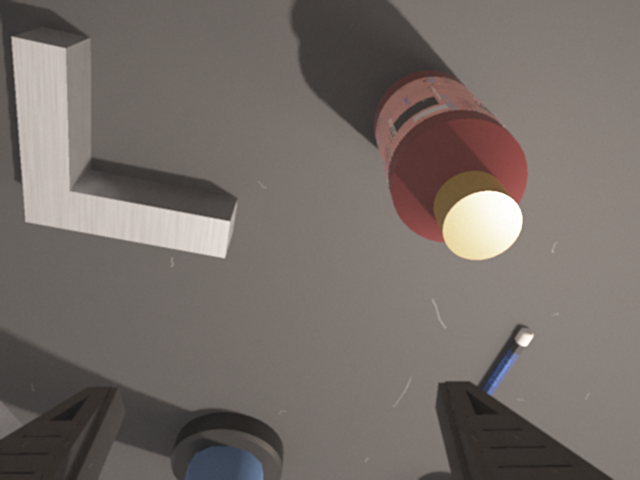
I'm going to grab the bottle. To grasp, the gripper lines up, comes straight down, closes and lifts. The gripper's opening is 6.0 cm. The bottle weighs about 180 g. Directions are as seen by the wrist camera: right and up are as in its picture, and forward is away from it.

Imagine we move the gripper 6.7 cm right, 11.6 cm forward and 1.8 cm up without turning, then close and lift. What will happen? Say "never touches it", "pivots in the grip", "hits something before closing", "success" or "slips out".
never touches it

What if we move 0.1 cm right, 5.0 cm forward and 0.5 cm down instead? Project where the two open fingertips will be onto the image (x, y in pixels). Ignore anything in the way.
(190, 362) and (400, 359)

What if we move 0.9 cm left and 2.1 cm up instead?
(76, 291) and (390, 286)

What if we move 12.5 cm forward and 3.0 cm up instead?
(232, 240) and (371, 237)

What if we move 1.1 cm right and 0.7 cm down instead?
(181, 437) and (496, 432)

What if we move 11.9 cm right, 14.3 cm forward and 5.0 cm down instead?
(494, 413) and (624, 411)

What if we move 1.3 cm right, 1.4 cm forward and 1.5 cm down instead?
(207, 447) and (483, 443)
